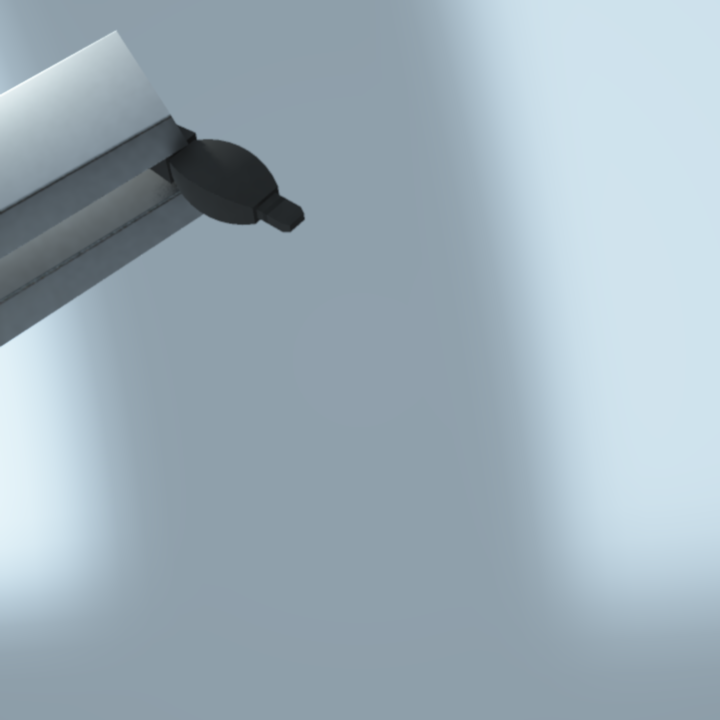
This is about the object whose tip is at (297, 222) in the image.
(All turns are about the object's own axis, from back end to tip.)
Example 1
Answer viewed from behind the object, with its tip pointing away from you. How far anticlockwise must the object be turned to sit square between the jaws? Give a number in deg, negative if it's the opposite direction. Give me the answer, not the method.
-12
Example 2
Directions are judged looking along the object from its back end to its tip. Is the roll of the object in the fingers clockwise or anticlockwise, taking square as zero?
Anticlockwise
